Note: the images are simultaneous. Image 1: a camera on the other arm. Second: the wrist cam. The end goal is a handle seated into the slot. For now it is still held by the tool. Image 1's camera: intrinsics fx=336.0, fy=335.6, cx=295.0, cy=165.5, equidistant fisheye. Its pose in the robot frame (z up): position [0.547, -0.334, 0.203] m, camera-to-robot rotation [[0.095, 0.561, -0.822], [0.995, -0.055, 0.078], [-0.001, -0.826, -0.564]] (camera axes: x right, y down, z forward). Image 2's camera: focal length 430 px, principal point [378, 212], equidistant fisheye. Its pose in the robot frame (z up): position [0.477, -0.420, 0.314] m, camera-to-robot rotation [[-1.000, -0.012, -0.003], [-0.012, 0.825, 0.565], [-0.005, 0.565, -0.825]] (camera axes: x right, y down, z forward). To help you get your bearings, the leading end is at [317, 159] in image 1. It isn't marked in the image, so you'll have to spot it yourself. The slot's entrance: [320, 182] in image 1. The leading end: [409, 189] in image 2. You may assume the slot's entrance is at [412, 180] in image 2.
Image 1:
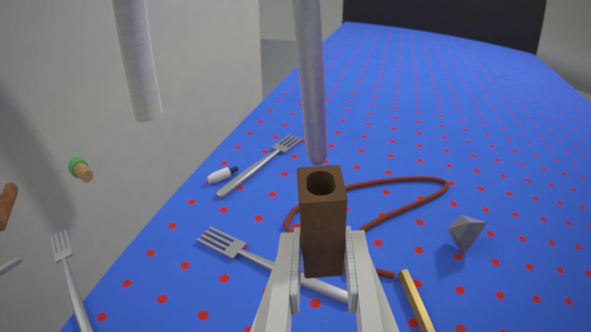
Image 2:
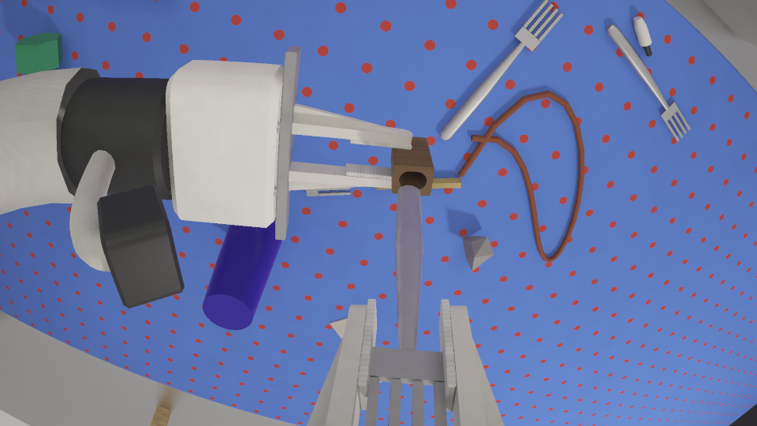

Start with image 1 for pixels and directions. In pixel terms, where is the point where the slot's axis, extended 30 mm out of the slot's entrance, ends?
[318, 98]
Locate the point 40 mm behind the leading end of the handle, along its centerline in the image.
[307, 29]
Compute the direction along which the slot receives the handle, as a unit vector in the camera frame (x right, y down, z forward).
[0.06, 0.82, 0.58]
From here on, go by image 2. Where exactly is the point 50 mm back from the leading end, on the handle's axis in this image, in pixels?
[408, 250]
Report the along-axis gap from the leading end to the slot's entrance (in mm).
11 mm
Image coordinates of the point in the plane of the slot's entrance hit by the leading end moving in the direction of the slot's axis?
[407, 178]
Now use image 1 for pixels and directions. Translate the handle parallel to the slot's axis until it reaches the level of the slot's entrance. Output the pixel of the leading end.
[318, 187]
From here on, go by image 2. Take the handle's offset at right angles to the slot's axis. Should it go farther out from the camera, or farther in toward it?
Farther out from the camera, 2 mm.
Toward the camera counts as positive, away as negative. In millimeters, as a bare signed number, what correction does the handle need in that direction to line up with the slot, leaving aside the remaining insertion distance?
-2
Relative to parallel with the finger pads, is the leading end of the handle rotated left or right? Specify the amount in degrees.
0°
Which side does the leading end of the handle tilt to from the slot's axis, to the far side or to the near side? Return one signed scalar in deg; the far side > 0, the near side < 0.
2
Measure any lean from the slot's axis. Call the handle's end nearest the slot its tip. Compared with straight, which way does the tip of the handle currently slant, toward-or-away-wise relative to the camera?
Away from the camera
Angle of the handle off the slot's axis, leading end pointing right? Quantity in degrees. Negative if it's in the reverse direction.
3
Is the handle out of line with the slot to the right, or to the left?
left
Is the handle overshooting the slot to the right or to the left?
left
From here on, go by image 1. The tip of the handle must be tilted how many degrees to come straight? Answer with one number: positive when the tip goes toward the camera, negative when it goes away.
+3°
